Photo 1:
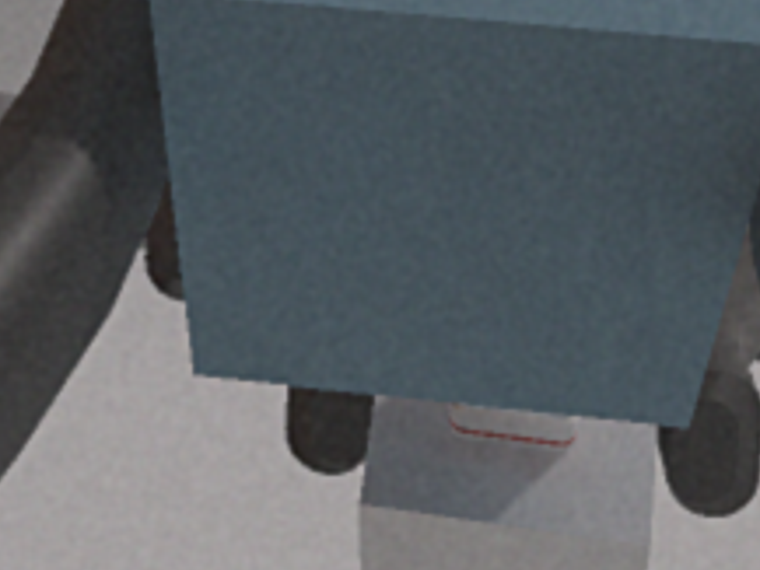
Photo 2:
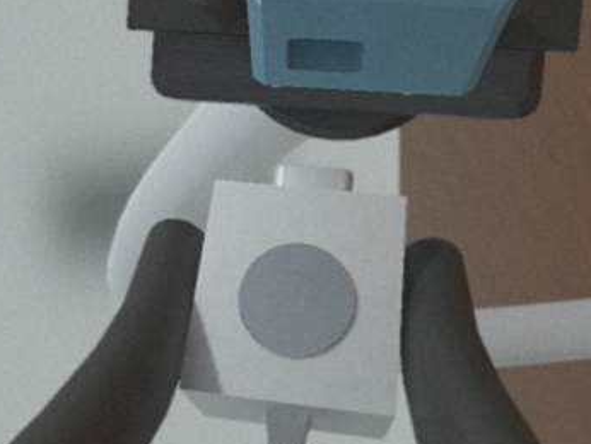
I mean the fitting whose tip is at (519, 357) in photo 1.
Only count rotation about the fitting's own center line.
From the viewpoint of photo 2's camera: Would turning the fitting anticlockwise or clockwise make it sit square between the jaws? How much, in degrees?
Clockwise, 3°
